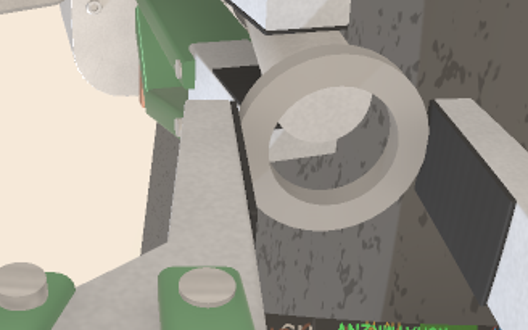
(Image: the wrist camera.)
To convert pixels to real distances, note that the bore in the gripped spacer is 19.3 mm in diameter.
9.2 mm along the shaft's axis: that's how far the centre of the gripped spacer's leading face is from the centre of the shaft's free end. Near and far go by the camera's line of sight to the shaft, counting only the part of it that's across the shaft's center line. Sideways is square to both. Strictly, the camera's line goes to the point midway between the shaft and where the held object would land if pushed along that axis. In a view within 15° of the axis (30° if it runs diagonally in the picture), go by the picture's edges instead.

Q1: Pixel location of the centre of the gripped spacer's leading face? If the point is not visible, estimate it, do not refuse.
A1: (328, 134)

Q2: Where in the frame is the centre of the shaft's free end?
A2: (322, 96)

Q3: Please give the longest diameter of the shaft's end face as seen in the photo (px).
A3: 102 px

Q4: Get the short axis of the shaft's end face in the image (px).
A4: 91 px

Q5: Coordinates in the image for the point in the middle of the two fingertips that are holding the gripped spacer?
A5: (330, 147)

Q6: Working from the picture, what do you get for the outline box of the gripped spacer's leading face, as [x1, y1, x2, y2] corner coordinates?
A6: [233, 44, 419, 214]

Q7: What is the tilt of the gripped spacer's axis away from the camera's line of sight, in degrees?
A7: 30°

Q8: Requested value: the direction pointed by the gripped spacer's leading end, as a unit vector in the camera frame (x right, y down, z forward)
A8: [0.00, -0.33, 0.95]

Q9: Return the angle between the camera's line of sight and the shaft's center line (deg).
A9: 26°

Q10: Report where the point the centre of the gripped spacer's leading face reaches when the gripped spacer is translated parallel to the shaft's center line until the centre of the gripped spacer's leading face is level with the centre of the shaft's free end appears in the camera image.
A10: (317, 109)

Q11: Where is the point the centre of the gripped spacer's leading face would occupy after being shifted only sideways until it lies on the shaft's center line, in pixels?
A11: (334, 121)

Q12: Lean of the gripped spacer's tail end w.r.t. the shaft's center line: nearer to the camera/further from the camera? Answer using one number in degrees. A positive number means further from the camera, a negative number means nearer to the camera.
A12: 1

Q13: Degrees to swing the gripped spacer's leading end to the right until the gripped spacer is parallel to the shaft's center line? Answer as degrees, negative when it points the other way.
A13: 0

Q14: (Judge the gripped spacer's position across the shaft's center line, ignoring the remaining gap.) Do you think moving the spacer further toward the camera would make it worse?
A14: No

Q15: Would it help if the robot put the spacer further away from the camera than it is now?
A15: No
